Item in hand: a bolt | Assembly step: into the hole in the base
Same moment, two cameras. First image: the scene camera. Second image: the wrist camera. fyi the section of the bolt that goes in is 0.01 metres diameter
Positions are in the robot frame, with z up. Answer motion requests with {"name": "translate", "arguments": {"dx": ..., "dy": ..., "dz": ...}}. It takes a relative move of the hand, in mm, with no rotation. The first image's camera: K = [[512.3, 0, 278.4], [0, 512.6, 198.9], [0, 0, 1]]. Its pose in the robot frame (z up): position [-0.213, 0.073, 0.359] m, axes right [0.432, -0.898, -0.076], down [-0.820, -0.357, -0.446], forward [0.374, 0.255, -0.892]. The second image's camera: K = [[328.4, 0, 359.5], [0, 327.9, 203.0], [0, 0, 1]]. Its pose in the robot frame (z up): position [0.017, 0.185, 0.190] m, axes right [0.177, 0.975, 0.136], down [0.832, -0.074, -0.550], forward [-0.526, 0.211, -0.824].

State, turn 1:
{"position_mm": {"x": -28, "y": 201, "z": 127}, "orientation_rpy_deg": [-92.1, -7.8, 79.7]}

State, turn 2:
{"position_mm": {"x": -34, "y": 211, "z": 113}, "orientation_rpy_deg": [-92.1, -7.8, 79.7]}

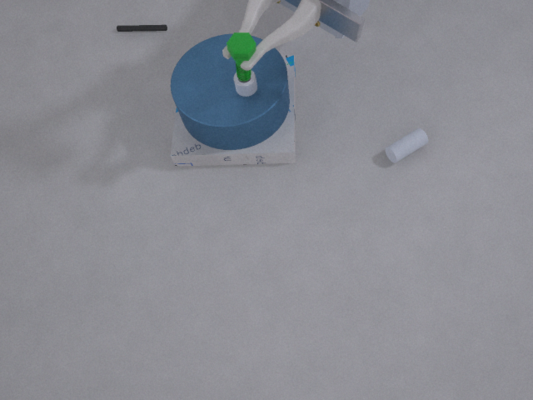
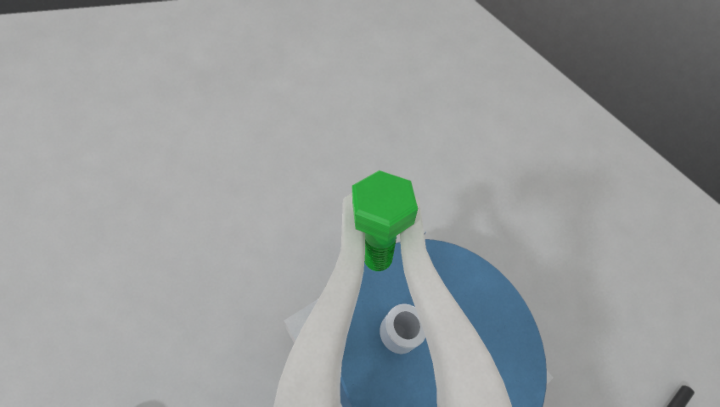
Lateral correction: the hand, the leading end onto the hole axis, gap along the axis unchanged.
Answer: {"name": "translate", "arguments": {"dx": 17, "dy": 13, "dz": 0}}
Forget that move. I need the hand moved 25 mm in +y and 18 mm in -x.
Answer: {"name": "translate", "arguments": {"dx": -18, "dy": 25, "dz": 0}}
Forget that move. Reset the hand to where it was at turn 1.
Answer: {"name": "translate", "arguments": {"dx": 6, "dy": -10, "dz": 14}}
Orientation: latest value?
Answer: [-92.1, -7.8, 79.7]
